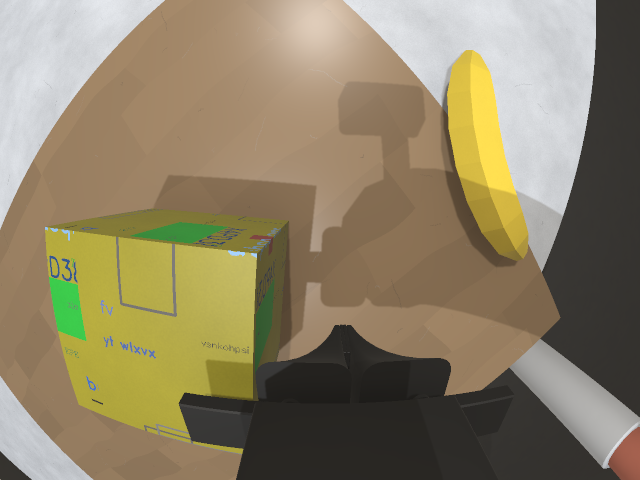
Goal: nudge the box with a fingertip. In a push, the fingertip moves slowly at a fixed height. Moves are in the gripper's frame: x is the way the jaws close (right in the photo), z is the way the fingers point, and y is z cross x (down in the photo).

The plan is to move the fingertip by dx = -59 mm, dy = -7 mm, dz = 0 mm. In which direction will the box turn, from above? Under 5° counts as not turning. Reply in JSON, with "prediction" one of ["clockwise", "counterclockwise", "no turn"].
{"prediction": "no turn"}

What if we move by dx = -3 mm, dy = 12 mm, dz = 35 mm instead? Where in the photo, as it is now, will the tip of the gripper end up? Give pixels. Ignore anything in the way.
(331, 322)

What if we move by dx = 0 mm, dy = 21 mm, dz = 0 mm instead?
(340, 376)
